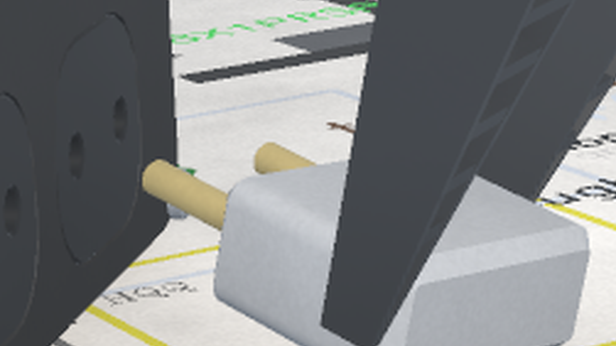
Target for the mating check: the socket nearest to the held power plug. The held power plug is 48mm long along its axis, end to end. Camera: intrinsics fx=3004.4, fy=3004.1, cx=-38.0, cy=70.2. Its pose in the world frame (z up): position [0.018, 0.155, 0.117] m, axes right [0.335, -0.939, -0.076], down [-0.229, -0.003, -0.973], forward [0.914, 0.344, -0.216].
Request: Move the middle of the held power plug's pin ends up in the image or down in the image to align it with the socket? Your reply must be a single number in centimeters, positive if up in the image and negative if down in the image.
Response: 0.3
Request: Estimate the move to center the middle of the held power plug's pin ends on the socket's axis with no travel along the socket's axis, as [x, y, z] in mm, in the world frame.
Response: [5.7, 0.0, 2.0]
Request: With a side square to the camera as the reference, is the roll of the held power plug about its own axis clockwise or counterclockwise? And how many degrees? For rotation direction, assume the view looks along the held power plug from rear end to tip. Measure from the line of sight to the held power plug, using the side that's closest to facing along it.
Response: Counterclockwise, 26.0°
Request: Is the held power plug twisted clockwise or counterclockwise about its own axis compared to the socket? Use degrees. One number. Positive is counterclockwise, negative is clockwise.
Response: -2.1
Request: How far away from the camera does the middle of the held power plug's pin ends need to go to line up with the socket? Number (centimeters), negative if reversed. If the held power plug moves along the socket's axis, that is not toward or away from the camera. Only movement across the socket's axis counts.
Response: 0.5
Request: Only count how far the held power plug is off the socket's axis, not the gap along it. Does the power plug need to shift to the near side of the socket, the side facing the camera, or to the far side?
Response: far
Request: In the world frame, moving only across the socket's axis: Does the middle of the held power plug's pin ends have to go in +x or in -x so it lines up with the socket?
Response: +x
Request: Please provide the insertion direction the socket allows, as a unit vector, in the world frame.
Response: [0.00, 1.00, 0.00]
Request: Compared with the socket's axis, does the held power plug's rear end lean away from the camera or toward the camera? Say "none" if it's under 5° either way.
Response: Toward
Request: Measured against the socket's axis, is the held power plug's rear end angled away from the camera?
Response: No
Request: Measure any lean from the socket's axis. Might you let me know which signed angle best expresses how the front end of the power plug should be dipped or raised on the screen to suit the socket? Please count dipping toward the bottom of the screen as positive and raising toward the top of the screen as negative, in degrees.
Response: +19.5°
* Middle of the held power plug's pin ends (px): (208, 165)
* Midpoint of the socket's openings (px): (99, 137)
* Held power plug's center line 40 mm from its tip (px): (442, 285)
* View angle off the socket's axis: 72.5°
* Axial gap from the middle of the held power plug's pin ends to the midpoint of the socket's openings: 1.6 cm
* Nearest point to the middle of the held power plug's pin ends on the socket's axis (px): (219, 138)
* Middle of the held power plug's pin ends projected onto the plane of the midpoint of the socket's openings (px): (87, 163)
